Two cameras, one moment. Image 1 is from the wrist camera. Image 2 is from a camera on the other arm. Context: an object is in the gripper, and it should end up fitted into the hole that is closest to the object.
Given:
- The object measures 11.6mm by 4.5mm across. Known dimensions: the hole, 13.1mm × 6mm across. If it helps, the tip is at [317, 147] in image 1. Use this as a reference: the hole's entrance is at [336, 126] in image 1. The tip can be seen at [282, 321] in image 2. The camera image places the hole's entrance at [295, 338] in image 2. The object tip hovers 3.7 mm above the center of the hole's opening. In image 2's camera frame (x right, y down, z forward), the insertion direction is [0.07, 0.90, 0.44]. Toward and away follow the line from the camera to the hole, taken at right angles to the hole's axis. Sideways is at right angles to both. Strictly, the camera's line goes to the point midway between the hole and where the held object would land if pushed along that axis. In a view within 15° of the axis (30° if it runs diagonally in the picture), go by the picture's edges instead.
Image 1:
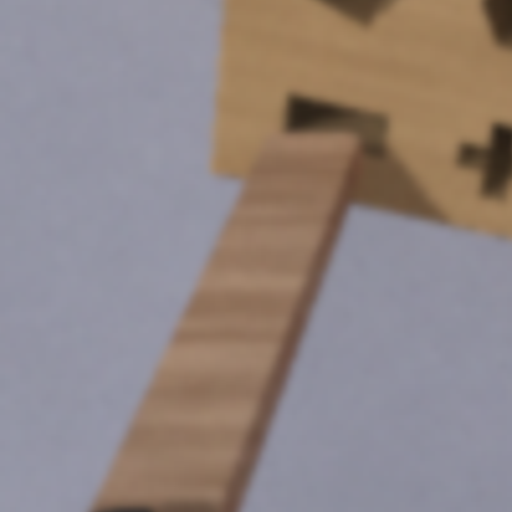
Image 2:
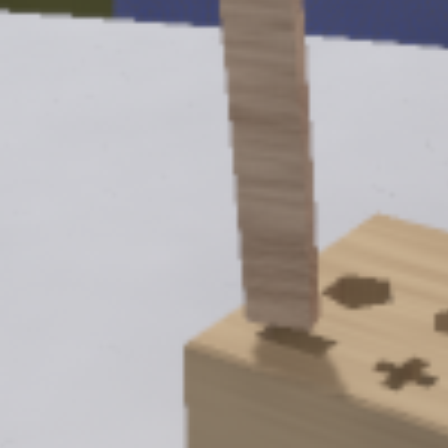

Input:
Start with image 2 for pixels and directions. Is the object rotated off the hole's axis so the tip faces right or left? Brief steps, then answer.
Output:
Tip at [282, 321]
50 mm back along its center line: [264, 41]
If it were straight, that would be at [279, 31]
The difference has a component of 15.1 px left
At about 6.59 px/mm, that's 15.1 / 6.59 = 2.3 mm
Its rear end leans asin(2.3 / 50) = 3° that way, so its tip points right
=> Right
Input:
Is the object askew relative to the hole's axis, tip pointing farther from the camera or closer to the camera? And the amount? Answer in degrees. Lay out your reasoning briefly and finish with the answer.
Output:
If it were straight, the object would be seen about 62° from end-on
It's seen about 57° from end-on
Its rear end leans 62 - 57 = 5° closer to the camera, so its tip points farther from the camera
=> 5° farther
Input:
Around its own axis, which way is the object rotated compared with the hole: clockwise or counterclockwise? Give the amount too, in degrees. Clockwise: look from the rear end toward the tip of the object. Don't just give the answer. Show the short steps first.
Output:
Across its tip, its midline runs from [253, 316] to [313, 326]
Matched to the hole, that would run from [256, 312] to [309, 330]
So it's rolled about 13° counterclockwise
=> 13° counterclockwise
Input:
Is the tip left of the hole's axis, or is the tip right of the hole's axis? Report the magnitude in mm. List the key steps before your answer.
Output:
Tip at [282, 321], hole at [295, 338]
Gap along the axis ≈ 3.7 mm
Pushed straight in, it lands at [282, 340]
Its miss has a component of 13.0 px left
Scale that way ≈ 5.97 px/mm
Offset = 13.0 / 5.97 = 2.2 mm
=> 2.2 mm left
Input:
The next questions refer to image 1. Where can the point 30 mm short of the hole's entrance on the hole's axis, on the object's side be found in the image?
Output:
[283, 235]
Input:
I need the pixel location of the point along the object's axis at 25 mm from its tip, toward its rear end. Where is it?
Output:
[271, 258]
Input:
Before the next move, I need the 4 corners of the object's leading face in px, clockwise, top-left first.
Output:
[273, 134], [357, 135], [361, 160], [277, 159]
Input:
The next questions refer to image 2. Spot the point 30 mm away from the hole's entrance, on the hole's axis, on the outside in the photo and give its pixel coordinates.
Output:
[295, 173]
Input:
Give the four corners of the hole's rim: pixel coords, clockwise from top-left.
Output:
[253, 335], [273, 321], [338, 341], [319, 356]
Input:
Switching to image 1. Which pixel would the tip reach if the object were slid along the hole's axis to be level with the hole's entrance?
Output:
[323, 135]
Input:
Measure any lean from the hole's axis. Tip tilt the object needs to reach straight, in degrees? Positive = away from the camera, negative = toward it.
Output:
+5°
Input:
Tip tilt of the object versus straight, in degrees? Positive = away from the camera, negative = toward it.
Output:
-5°
